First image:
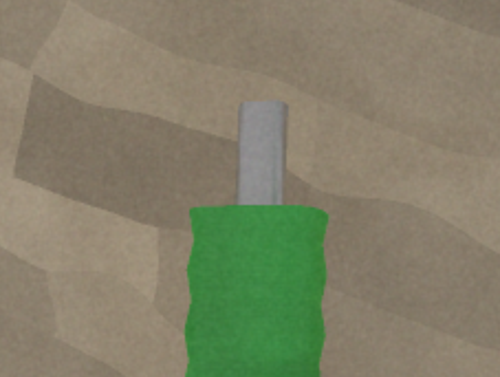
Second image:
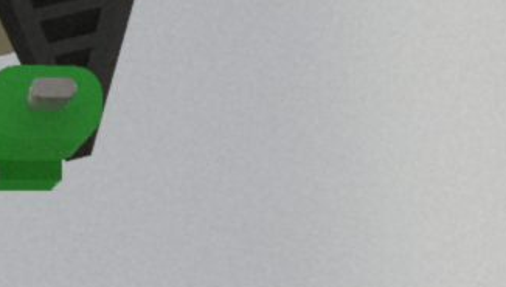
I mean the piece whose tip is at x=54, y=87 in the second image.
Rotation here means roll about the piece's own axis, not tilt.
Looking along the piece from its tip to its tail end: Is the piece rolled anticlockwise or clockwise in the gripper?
Clockwise
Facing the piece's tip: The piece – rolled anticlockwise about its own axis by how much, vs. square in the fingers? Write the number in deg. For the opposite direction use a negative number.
-15
